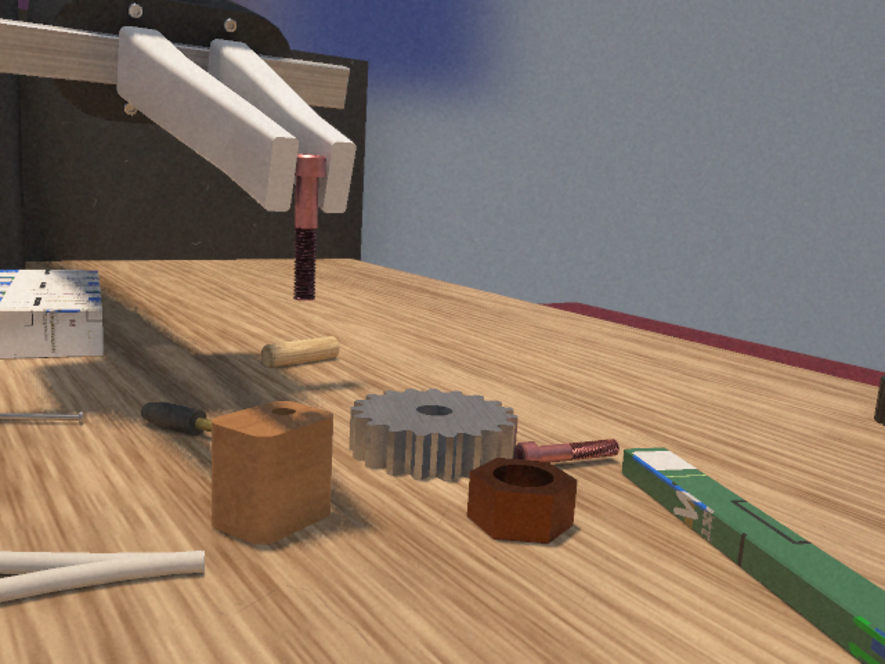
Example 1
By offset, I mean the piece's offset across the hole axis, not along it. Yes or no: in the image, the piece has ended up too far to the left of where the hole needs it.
No
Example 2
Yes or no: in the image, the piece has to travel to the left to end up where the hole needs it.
Yes
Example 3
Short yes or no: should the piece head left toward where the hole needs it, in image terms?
Yes
